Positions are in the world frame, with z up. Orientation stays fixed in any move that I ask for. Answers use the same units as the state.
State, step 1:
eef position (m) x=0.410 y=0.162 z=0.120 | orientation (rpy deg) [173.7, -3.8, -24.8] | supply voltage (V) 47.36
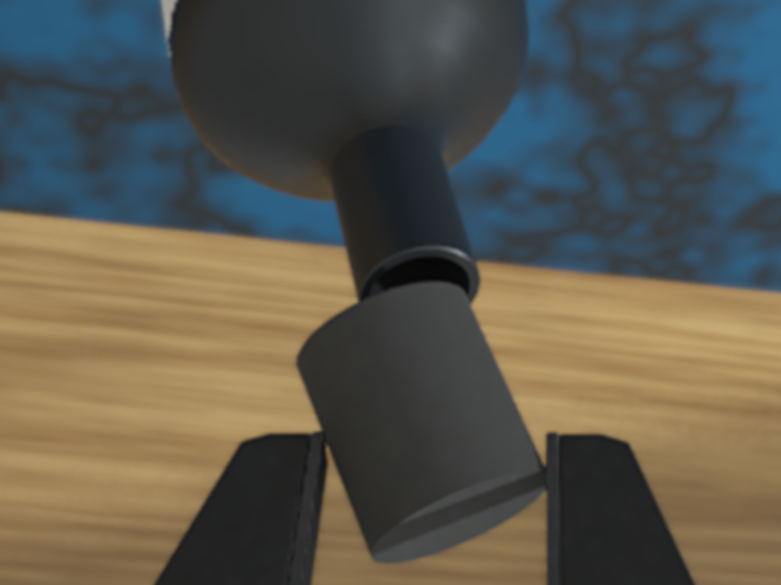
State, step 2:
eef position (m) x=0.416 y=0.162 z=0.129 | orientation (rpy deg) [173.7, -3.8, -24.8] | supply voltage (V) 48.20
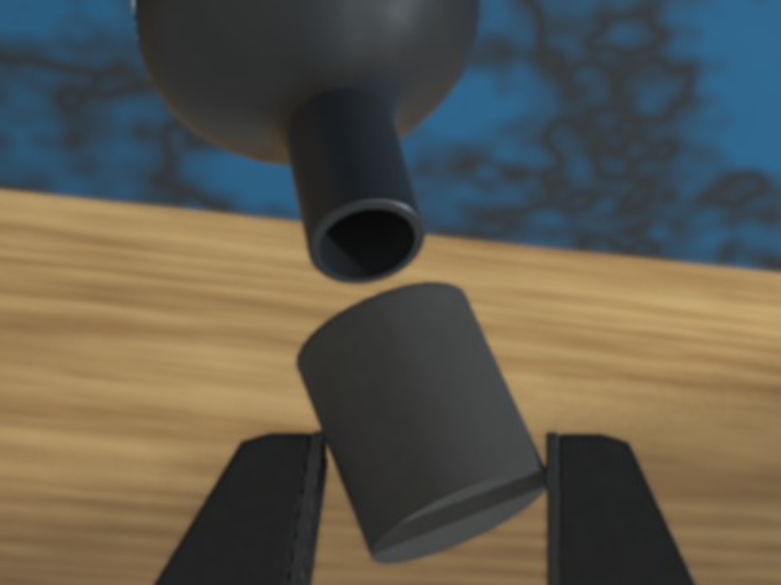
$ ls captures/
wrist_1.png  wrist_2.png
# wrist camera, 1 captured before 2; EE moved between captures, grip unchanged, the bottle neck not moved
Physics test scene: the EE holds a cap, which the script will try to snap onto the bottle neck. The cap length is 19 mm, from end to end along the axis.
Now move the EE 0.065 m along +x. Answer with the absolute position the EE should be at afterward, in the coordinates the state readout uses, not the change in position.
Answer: x=0.481 y=0.162 z=0.129
